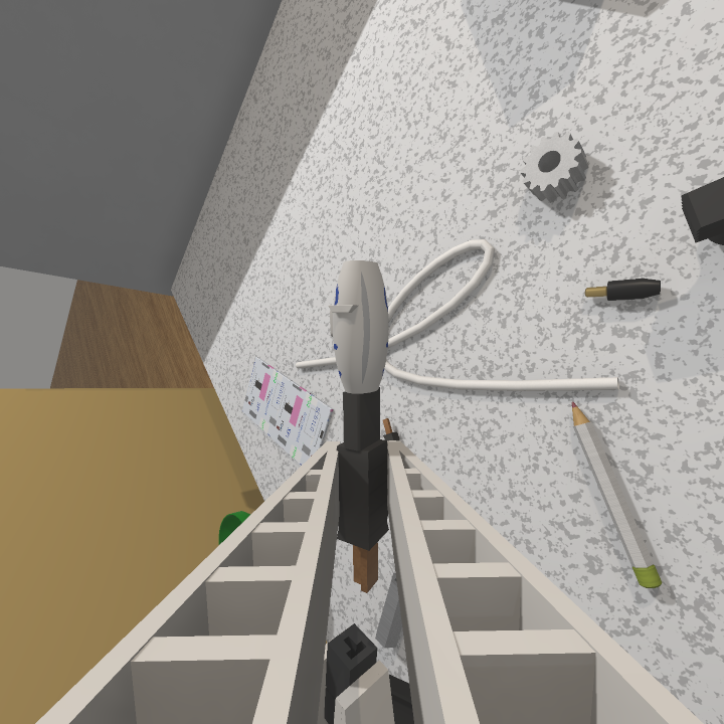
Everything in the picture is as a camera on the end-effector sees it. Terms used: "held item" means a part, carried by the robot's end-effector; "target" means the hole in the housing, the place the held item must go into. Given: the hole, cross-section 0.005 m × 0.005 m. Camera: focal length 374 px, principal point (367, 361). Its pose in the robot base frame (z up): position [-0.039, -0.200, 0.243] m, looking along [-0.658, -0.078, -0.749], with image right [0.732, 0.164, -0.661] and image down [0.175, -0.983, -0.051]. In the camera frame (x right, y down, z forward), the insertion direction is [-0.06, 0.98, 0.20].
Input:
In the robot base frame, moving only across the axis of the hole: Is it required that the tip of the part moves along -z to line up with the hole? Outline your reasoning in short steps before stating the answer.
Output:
Move right ≈ -1.8 mm, along [0.75, 0.10, -0.65]
Move to the far side ≈ 3.0 mm, along [-0.66, 0.12, -0.74]
z: -1.8 × -0.65 + 3.0 × -0.74 = -1.0 mm
=> Yes

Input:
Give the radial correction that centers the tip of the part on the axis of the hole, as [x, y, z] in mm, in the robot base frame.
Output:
[-3.3, 0.2, -1.1]

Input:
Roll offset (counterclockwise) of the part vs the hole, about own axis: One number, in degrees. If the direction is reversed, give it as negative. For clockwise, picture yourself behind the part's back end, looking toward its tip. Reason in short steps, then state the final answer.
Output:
Across its tip, its midline runs from (355, 579) to (372, 587)
Matched to the hole, that would run from (357, 578) to (370, 589)
So it's rolled about 16° counterclockwise
=> 16

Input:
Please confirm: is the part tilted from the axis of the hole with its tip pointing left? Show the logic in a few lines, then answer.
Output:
Tip at (363, 583)
50 mm back along its center line: (361, 365)
If it were straight, that would be at (377, 369)
The difference has a component of 16.2 px left
At about 4.86 px/mm, that's 16.2 / 4.86 = 3.3 mm
Its back end leans asin(3.3 / 50) = 4° that way, so its tip points right
=> No

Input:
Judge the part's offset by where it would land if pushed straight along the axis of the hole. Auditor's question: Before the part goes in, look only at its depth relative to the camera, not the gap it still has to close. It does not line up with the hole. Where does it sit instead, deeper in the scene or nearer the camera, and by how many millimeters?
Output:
Nearer the camera, 3.0 mm

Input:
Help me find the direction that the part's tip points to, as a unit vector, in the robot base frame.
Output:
[0.09, -0.98, -0.15]

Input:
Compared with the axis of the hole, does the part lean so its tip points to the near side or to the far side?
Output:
Near side

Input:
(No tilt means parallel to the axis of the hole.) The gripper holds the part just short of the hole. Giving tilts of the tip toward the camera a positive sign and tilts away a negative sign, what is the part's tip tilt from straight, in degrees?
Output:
+4°

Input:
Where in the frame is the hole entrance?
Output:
(352, 645)

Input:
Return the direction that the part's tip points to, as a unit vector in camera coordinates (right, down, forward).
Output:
[0.01, 0.99, 0.13]

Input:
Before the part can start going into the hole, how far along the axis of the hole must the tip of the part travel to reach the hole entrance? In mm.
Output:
20.6 mm

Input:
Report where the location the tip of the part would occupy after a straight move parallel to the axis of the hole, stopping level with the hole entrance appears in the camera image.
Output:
(359, 657)
